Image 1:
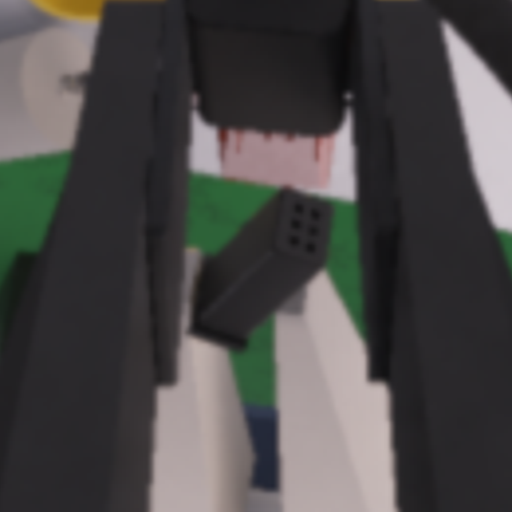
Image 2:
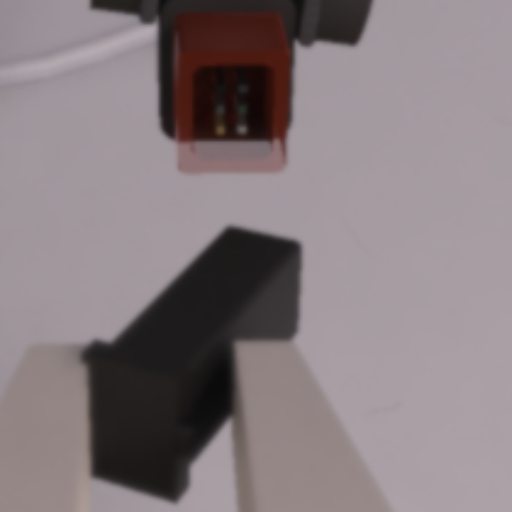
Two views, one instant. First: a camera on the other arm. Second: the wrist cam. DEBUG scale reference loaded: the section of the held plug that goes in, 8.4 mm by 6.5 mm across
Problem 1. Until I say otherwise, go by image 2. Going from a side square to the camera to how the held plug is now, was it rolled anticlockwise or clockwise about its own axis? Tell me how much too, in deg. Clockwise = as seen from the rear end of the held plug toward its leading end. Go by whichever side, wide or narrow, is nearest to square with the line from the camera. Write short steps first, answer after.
Across its leading end, its midline runs from (224, 269) to (302, 288)
Square to the camera, that would run from (231, 251) to (294, 307)
So it's rolled about 34° anticlockwise
Final answer: Anticlockwise, 34°
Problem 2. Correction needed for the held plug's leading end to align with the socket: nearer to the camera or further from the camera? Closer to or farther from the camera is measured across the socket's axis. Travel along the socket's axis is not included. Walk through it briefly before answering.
Image 2: leading end at (263, 279), socket at (232, 113)
Image 1: leading end at (305, 225), socket at (283, 131)
Let g be the gap along the axis, d the offset away from image 2's camera, and s the offset to the right in image 2
s ≈ 0.5 mm
In image 2 it looks 12.9 mm out along the axis: 0.4 g + 0.91 d = 12.9
In image 1 it looks 10.0 mm out along the axis: 0.58 g - 0.77 d + 0.27 s = 10.0
Solving: g = 22.6 mm, d = 4.2 mm
Final answer: Nearer
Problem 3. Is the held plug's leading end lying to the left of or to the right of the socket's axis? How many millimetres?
Right, 0.5 mm
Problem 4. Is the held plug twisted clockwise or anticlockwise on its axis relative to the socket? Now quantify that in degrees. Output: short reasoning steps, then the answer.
Across its leading end, its midline runs from (224, 269) to (302, 288)
Matched to the socket, that would run from (224, 269) to (302, 288)
So it's rolled about 0°
Final answer: 0°
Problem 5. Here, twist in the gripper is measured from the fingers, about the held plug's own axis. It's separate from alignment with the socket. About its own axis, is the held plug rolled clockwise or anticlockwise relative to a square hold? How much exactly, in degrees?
0°
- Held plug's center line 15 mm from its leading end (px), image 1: (245, 281)
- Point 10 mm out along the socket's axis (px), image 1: (286, 190)
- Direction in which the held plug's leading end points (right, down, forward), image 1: [0.45, -0.53, -0.72]
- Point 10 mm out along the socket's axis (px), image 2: (239, 161)
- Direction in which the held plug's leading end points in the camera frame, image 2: [0.46, -0.45, 0.77]
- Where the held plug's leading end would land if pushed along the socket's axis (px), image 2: (244, 153)
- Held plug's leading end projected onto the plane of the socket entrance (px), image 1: (300, 98)
